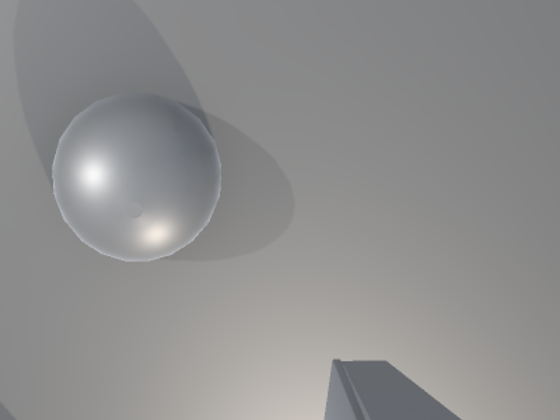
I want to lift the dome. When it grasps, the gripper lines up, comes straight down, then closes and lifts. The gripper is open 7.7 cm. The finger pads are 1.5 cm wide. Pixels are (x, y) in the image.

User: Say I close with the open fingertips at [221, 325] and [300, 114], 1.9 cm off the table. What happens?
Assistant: The fingers miss it, and close on air.
